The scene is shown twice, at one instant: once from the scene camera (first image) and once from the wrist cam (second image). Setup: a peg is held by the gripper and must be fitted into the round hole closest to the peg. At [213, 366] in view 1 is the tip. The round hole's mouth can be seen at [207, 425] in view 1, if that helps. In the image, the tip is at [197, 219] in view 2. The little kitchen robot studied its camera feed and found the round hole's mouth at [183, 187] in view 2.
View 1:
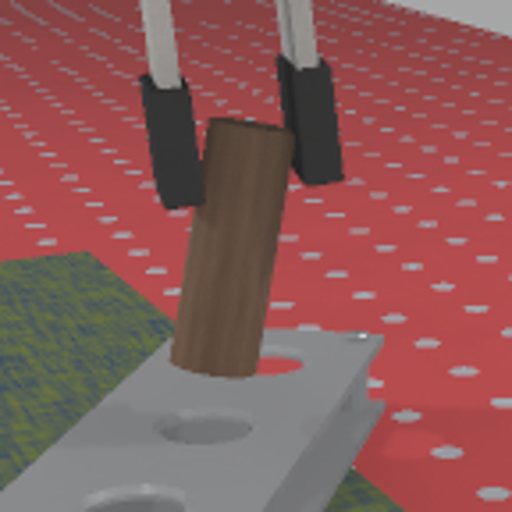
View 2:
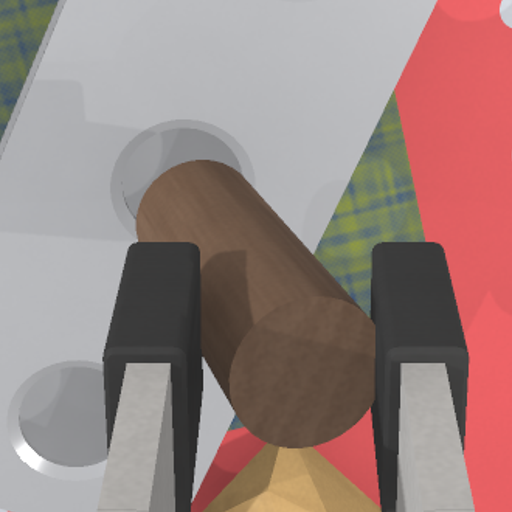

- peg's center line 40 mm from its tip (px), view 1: [245, 170]
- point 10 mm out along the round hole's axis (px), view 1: [205, 377]
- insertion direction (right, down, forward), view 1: [0.00, 0.98, 0.19]
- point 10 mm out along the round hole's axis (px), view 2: [185, 214]
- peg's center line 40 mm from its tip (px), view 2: [282, 337]
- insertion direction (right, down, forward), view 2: [-0.11, -0.32, 0.94]
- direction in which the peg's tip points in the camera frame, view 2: [-0.30, -0.24, 0.92]
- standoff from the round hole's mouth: 12 mm
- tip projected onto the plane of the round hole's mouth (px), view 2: [193, 186]
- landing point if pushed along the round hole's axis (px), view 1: [214, 424]
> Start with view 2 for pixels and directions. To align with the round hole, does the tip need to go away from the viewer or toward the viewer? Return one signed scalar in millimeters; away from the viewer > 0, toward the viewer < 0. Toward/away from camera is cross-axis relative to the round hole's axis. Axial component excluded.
0
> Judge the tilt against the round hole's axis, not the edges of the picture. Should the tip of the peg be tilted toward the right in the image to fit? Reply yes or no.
yes
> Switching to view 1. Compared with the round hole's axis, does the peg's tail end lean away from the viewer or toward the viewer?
away
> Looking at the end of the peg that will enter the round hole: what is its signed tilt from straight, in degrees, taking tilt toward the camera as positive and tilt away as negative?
4.8°
